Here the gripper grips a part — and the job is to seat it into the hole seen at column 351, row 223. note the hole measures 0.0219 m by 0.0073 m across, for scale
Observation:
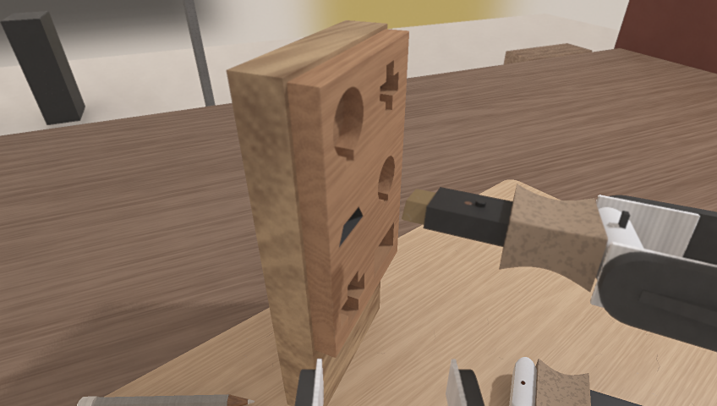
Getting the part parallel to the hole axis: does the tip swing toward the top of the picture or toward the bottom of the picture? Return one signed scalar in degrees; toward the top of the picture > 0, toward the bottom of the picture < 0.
1.1
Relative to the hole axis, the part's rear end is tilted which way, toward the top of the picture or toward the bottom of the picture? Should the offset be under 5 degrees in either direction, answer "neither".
neither
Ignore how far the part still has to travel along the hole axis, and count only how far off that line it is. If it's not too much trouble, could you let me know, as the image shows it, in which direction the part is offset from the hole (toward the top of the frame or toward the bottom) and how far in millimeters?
Toward the top of the frame, 12.4 mm
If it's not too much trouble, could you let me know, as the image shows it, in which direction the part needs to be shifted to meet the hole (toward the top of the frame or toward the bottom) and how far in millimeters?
Toward the bottom of the frame, 12.4 mm
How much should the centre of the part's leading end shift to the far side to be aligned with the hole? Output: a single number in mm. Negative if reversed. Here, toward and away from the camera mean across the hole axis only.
11.4
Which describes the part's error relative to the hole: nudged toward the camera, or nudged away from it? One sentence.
It's nudged toward the camera.
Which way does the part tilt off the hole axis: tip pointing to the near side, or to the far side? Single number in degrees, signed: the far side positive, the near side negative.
-1.5
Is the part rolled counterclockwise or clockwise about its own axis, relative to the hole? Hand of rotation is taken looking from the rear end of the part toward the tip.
Clockwise
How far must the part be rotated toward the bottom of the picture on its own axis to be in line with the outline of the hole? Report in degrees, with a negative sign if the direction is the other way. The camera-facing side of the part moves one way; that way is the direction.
12.2
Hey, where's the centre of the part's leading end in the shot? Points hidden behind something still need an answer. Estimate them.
(410, 201)
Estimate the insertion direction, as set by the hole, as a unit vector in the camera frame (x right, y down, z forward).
[-0.91, -0.22, 0.35]
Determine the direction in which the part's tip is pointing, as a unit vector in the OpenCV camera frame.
[-0.92, -0.21, 0.32]
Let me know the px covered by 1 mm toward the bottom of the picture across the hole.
2.7
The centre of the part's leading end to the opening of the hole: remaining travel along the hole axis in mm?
22.5 mm
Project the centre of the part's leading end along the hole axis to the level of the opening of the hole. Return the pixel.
(348, 187)
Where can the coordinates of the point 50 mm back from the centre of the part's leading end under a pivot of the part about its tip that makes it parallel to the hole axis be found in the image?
(574, 240)
